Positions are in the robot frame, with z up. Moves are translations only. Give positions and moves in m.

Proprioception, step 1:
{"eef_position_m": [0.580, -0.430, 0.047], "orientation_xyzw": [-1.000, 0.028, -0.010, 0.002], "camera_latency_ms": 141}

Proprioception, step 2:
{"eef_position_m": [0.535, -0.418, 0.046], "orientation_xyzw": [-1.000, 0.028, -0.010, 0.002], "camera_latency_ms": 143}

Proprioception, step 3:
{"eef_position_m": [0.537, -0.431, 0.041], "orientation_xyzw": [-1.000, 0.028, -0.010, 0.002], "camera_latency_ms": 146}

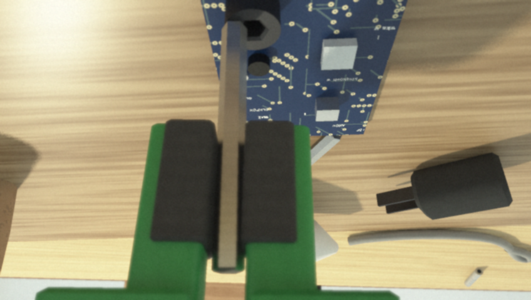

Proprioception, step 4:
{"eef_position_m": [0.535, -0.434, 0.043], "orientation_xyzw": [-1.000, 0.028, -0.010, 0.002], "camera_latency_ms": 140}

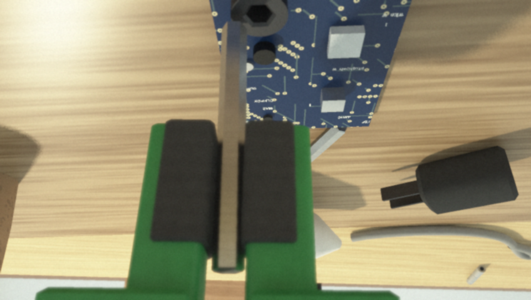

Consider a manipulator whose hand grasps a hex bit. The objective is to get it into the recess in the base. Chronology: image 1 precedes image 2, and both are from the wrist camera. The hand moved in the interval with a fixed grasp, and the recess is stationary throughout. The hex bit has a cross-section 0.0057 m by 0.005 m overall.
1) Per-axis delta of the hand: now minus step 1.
[-0.045, -0.004, -0.004]
